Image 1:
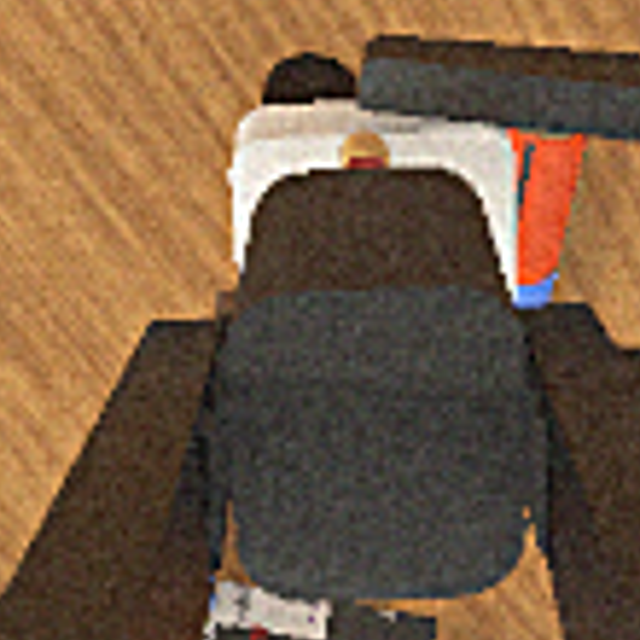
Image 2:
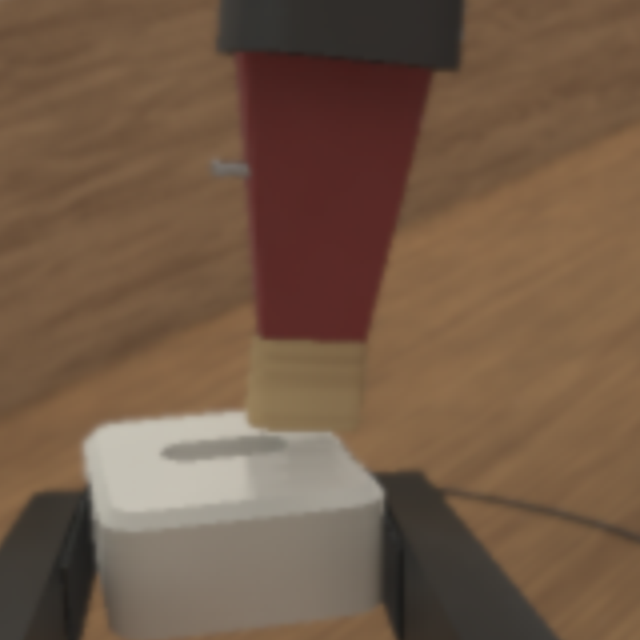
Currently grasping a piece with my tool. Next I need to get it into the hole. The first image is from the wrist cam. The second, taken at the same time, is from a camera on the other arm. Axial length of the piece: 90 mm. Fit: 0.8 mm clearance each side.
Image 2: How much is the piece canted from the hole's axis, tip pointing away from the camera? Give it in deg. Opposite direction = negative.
-2
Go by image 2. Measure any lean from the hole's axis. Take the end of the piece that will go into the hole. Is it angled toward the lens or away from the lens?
Toward the lens
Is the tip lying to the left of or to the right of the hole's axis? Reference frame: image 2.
right
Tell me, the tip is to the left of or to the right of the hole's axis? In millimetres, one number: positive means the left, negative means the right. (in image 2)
-10.5
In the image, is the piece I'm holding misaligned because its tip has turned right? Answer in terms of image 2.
No
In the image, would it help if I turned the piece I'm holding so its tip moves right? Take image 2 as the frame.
Yes
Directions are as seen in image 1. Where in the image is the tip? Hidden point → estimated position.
(366, 186)
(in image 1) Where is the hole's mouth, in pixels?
(362, 252)
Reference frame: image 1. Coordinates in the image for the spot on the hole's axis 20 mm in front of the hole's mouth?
(365, 315)
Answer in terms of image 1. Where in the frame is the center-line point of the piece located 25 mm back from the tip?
(368, 237)
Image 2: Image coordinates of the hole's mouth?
(224, 447)
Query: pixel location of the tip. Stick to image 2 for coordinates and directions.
(303, 425)
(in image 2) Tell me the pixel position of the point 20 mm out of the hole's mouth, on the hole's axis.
(217, 299)
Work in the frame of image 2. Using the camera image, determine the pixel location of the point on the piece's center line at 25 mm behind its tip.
(320, 238)
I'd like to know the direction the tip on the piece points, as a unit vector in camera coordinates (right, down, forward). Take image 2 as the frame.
[-0.07, 0.96, 0.25]
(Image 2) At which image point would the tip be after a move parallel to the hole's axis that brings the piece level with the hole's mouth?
(303, 441)
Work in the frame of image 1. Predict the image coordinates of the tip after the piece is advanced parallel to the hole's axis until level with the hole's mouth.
(365, 180)
